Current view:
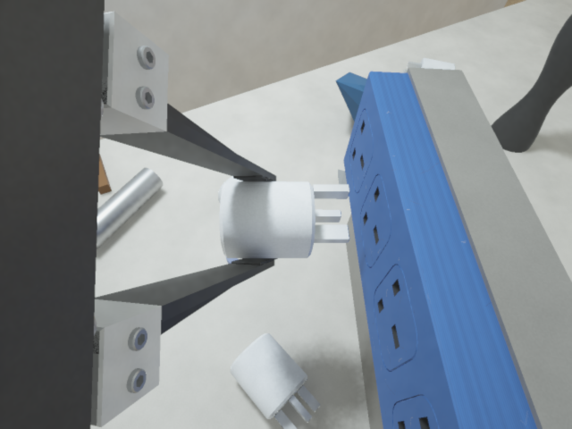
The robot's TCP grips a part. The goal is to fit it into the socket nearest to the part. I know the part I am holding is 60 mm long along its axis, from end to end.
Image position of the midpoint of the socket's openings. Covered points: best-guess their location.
(373, 222)
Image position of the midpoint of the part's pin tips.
(346, 220)
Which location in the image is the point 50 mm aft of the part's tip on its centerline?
(245, 220)
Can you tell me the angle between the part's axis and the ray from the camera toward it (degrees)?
77.1°
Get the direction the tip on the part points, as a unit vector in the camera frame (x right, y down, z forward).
[1.00, 0.00, 0.05]
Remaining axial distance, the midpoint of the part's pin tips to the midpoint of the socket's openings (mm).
15 mm
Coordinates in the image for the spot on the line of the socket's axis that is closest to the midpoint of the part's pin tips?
(344, 221)
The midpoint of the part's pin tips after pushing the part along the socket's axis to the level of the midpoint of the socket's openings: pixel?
(375, 221)
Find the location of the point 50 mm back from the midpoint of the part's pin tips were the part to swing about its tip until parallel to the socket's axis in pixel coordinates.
(245, 218)
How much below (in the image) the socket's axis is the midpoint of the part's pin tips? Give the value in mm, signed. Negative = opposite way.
-1
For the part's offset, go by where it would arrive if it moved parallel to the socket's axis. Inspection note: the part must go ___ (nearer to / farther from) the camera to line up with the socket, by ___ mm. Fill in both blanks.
Farther from, 4 mm
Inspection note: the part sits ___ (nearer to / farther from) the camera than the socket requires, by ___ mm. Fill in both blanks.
Nearer to, 4 mm
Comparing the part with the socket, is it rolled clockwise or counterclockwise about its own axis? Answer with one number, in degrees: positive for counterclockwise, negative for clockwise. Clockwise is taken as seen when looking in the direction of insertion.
-1.8
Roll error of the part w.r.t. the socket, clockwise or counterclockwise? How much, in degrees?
clockwise, 1.8°
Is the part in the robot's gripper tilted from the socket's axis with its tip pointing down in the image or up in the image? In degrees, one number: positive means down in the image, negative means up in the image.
-1.1
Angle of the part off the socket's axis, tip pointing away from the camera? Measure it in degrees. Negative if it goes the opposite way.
-0.7
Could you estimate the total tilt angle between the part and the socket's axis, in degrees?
1.3°
